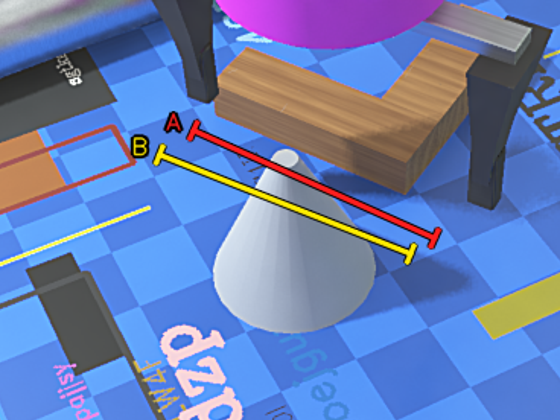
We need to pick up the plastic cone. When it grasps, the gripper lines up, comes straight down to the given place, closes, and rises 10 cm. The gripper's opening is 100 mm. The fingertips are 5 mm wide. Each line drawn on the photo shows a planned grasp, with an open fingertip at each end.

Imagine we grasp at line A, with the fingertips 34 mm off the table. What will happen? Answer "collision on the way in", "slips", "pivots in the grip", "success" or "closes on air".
slips
